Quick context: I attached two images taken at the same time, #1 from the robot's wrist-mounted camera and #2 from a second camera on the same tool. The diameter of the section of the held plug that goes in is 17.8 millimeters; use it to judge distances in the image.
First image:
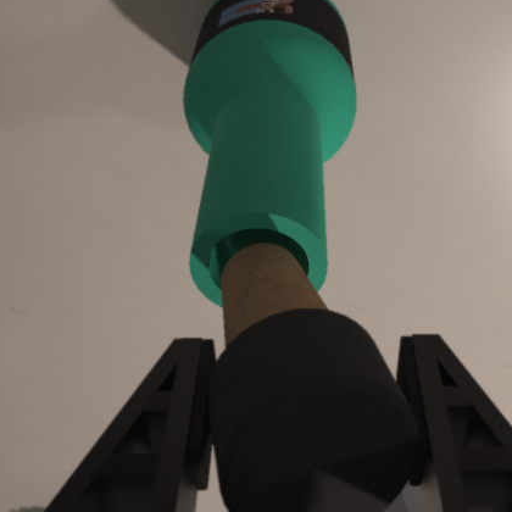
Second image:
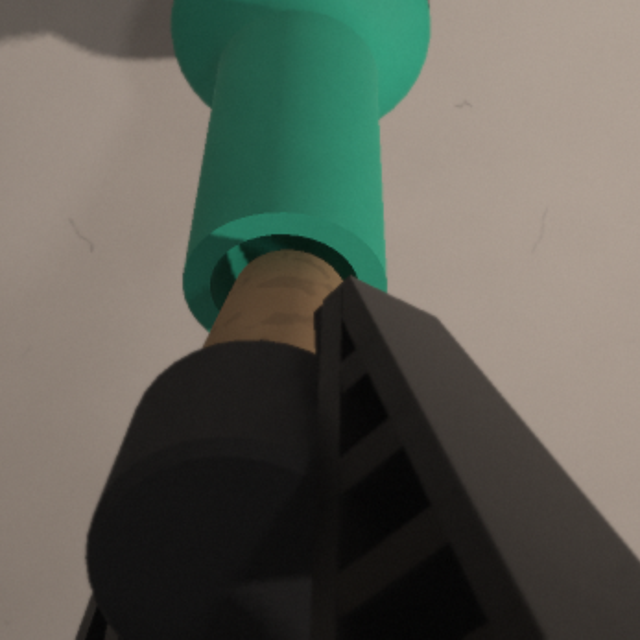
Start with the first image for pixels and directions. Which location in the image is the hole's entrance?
(258, 267)
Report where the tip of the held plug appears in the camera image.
(260, 279)
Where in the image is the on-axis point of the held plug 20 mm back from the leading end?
(282, 344)
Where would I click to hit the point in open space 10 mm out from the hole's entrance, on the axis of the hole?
(255, 308)
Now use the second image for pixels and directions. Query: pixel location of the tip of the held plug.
(290, 304)
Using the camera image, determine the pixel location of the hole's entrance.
(284, 289)
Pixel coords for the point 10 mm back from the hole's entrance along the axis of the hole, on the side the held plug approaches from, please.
(280, 353)
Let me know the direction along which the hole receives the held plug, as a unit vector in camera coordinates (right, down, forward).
[0.04, -0.57, 0.82]
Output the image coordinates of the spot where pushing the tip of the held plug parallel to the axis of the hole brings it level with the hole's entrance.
(290, 289)
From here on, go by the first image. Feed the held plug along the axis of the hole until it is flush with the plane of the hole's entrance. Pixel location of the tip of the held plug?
(261, 269)
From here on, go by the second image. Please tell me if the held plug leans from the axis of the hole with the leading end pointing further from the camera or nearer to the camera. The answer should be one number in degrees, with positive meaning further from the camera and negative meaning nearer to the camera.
18
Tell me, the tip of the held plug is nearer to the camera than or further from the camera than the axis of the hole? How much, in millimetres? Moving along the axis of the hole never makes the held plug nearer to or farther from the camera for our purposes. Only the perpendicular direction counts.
0.1 mm nearer
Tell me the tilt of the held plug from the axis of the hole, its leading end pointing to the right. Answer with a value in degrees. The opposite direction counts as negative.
4
